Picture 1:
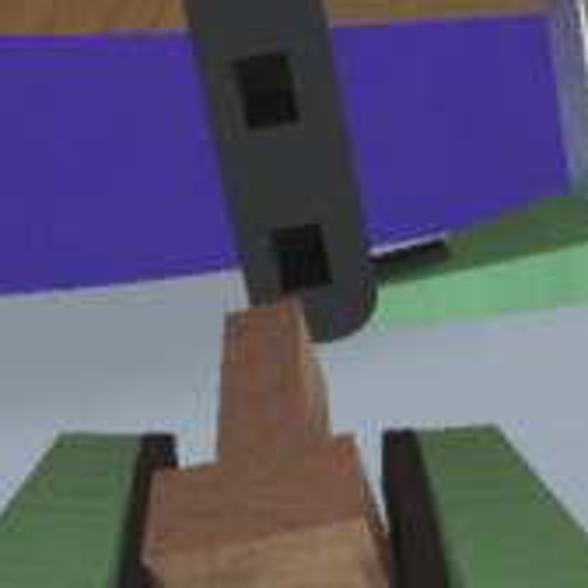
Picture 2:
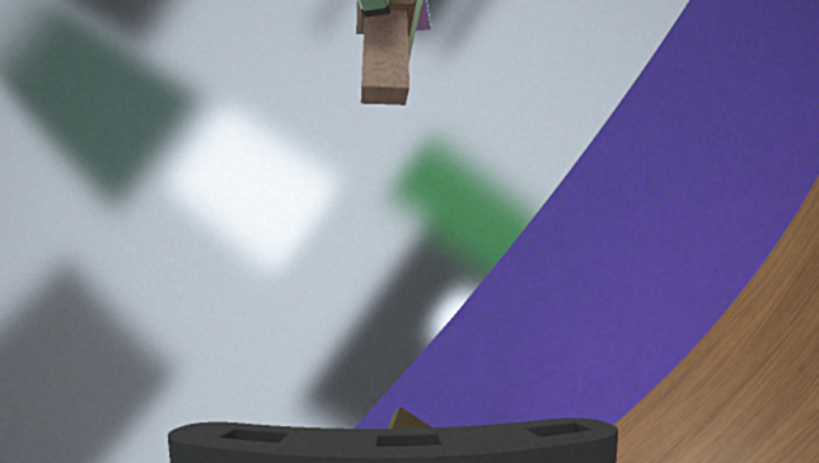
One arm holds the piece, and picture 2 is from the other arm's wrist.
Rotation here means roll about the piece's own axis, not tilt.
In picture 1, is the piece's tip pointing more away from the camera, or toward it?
Away
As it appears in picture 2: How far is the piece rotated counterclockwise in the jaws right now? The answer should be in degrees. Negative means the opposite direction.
-15
